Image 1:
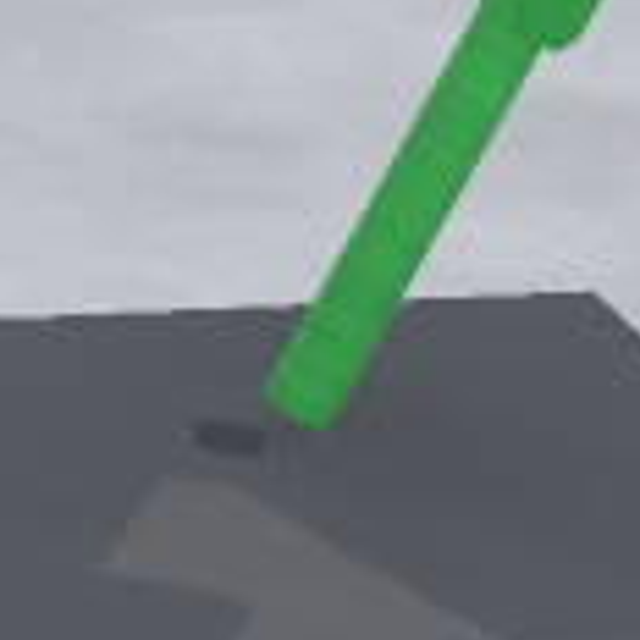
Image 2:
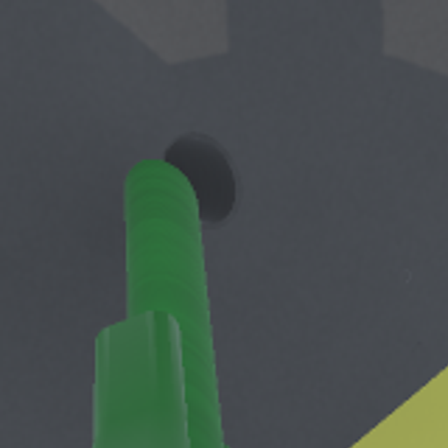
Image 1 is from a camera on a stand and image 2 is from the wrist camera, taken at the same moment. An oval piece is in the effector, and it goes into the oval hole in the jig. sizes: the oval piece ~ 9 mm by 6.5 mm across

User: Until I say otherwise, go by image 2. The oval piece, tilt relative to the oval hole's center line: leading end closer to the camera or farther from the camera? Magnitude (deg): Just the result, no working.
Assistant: Farther, 18°
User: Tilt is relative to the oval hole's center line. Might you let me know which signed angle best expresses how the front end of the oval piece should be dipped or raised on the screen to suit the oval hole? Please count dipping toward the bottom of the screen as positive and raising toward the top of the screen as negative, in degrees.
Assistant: +21°
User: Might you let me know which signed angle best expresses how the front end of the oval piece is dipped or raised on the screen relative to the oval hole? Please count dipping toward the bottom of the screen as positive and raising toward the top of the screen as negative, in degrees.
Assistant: -21°
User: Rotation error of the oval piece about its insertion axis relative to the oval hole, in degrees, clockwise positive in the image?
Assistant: +3
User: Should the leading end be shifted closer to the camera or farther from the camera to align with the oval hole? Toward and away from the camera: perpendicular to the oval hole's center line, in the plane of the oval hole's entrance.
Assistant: Farther
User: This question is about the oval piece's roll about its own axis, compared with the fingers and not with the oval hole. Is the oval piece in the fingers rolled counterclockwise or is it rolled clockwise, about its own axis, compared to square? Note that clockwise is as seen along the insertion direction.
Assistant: Counterclockwise
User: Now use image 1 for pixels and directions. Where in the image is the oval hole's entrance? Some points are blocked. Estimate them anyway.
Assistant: [231, 435]
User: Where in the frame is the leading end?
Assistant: [294, 413]
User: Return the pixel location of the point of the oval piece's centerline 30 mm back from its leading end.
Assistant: [452, 130]
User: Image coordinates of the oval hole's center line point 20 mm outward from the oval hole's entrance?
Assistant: [246, 232]
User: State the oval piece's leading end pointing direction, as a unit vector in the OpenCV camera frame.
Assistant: [-0.48, 0.86, 0.16]
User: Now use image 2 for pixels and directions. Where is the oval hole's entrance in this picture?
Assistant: [201, 181]
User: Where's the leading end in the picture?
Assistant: [161, 199]
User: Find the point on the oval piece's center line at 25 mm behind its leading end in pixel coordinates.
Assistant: [168, 307]
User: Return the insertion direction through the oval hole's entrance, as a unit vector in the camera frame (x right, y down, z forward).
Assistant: [-0.37, -0.18, 0.91]
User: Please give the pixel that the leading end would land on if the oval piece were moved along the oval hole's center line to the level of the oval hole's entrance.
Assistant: [150, 196]
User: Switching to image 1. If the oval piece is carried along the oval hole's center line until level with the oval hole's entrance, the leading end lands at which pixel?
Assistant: [292, 440]
